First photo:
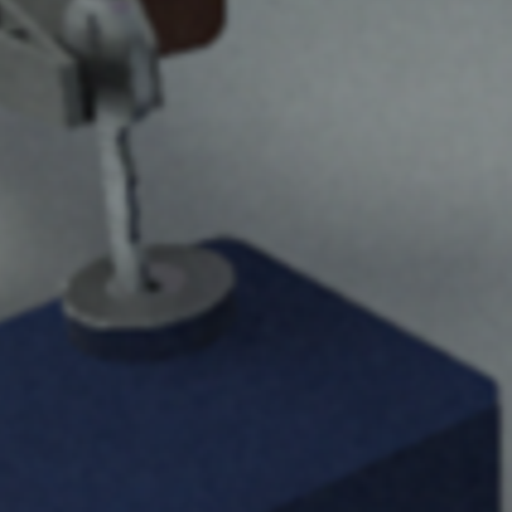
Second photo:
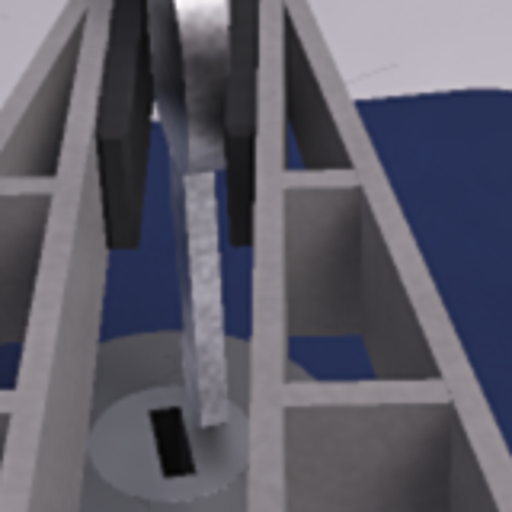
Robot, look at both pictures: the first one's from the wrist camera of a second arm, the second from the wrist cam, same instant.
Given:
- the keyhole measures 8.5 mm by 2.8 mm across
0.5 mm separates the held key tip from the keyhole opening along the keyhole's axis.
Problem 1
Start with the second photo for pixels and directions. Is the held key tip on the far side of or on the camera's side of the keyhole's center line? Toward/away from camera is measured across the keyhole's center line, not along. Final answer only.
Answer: Far side

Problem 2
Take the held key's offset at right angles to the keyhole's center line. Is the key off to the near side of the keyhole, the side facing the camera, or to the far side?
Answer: far

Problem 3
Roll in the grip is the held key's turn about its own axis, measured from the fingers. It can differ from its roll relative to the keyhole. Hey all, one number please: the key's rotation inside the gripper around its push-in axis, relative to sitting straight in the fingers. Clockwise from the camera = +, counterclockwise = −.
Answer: -15°

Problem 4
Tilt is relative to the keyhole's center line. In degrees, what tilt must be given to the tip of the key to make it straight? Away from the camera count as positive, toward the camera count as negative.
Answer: -3°

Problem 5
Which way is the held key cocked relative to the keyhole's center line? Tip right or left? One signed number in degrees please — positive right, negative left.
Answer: 3

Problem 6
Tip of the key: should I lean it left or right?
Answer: Left.
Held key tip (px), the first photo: (135, 289)
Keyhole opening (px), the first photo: (146, 282)
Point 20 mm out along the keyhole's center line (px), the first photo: (130, 175)
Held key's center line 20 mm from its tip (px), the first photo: (121, 178)
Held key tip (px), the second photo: (206, 417)
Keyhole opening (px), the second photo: (172, 442)
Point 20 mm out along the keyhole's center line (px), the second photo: (168, 248)
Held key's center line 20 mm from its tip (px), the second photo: (193, 233)
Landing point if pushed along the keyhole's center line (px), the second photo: (206, 422)
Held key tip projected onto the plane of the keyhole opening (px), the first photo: (135, 292)

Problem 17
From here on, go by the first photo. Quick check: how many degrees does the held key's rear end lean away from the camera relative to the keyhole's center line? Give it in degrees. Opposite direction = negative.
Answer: 4

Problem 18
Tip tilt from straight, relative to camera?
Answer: 4° toward the camera.
